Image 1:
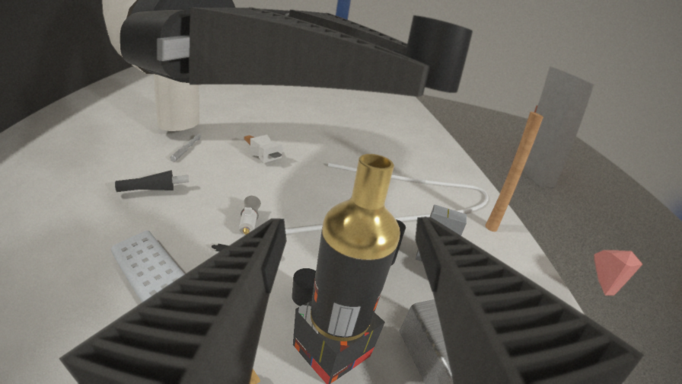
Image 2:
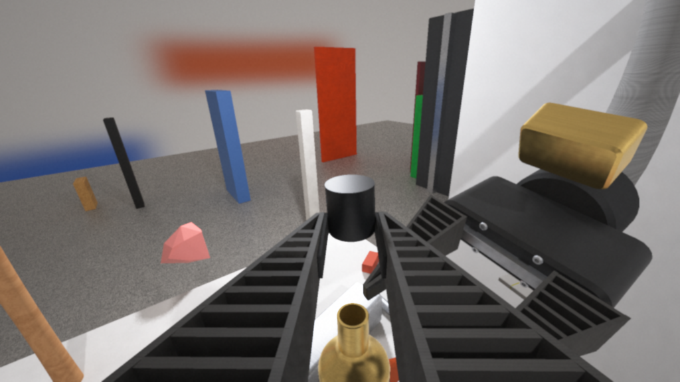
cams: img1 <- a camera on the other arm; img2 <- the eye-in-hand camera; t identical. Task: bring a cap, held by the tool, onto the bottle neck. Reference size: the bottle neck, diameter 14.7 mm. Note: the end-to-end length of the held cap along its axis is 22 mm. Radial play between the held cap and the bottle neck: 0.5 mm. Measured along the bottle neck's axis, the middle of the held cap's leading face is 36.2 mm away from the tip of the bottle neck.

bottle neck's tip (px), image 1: [376, 161]
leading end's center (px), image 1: [428, 84]
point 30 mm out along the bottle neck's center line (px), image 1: [391, 89]
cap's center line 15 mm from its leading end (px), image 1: [438, 43]
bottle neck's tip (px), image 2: [352, 314]
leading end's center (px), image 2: [351, 229]
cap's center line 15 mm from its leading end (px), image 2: [350, 199]
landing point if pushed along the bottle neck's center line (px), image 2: [353, 292]
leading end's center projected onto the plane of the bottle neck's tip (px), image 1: [406, 174]

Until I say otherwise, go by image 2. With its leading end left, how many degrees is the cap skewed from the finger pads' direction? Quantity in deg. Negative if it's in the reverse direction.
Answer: -1.7

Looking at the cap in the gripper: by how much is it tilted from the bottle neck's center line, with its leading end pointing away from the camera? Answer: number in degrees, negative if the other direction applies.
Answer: -0.3

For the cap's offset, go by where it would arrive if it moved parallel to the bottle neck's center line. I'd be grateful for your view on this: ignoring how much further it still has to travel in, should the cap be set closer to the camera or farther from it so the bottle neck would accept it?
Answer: closer

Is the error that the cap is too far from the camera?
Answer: Yes
